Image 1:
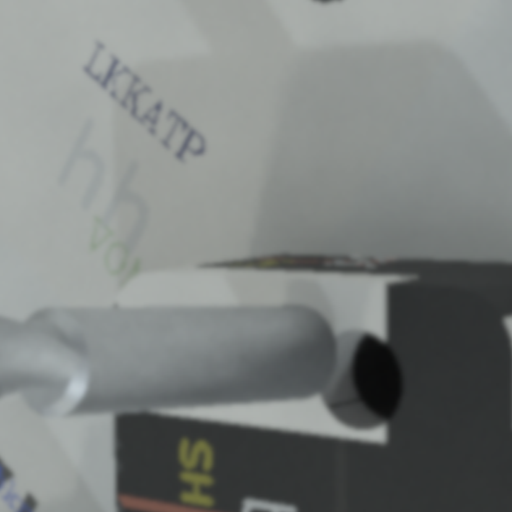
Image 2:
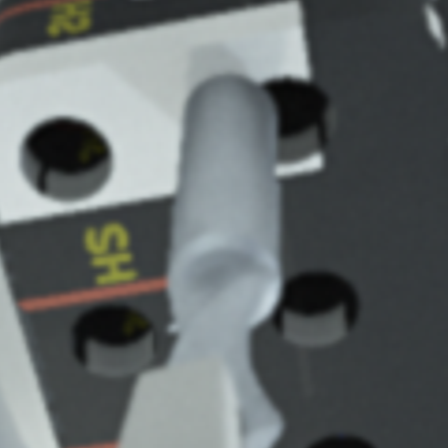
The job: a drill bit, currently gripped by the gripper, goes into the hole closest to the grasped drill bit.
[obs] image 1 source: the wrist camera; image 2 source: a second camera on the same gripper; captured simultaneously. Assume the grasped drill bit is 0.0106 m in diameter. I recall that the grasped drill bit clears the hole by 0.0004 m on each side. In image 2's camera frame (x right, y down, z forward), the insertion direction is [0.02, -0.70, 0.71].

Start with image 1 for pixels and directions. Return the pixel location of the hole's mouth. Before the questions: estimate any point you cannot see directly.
(359, 380)
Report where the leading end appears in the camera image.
(303, 352)
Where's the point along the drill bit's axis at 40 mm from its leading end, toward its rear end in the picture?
(52, 362)
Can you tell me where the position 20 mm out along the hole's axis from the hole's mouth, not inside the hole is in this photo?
(246, 406)
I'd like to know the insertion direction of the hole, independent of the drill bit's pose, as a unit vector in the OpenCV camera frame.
[0.74, -0.14, 0.66]
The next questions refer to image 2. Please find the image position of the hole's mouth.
(285, 121)
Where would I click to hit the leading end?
(228, 115)
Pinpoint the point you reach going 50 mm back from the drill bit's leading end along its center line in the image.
(222, 334)
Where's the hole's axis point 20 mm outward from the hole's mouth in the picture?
(292, 213)
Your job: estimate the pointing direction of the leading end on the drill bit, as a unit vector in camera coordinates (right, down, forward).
[0.05, -0.63, 0.77]
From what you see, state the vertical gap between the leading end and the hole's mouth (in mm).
1.8 mm
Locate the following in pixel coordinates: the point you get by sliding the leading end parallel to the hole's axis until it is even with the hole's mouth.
(228, 108)
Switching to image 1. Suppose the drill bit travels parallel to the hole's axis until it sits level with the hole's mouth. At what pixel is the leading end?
(313, 350)
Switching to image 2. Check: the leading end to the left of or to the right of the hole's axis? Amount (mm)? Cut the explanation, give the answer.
left, 6.4 mm
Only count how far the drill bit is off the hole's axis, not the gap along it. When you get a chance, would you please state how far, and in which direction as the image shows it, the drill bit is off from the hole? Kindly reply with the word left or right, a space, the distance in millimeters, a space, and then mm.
left 6.4 mm
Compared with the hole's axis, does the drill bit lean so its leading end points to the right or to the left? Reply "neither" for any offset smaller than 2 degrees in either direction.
neither
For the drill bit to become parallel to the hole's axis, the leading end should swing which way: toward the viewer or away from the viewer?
toward
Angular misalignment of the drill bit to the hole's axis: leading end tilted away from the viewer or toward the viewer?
away
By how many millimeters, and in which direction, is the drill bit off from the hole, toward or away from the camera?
2.2 mm toward the camera
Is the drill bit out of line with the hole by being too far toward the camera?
Yes
